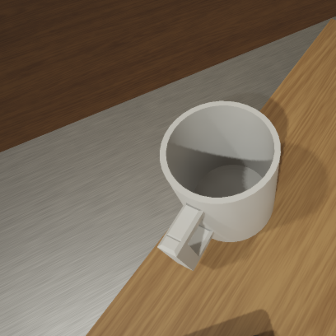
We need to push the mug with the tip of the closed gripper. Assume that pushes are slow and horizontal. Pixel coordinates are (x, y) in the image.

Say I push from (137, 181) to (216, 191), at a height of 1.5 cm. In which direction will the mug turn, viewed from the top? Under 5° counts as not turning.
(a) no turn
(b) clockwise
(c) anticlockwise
b
